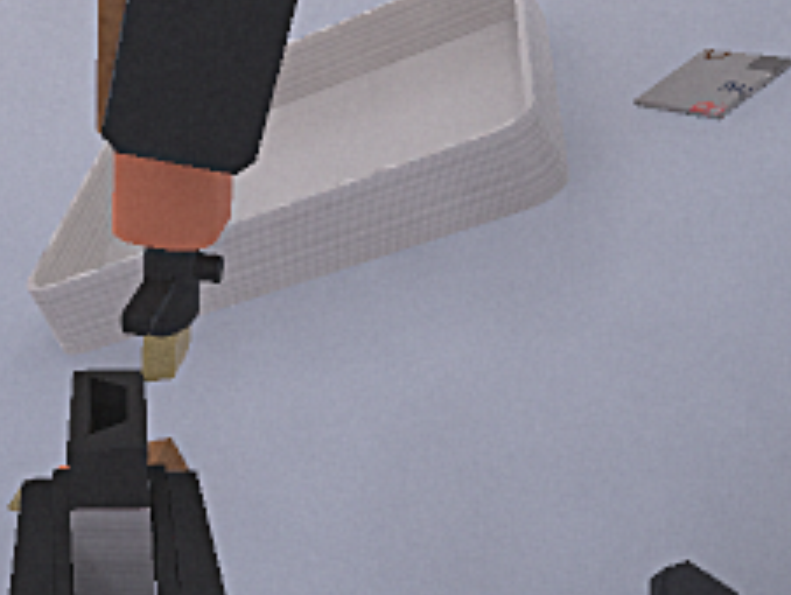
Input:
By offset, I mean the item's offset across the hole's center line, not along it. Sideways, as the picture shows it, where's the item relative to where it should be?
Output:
Too far right
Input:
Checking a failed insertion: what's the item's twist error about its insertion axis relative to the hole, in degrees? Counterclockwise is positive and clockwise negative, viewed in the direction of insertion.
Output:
-16°
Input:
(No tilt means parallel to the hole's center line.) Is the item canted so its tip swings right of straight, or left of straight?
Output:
Left
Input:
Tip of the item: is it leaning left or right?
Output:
Left.
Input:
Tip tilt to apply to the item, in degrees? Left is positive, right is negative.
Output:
-3°
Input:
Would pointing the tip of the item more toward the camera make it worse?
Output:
No
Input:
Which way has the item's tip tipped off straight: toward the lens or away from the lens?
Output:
Away from the lens, by 3°.
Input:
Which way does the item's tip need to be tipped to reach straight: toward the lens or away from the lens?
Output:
Toward the lens, by 3°.
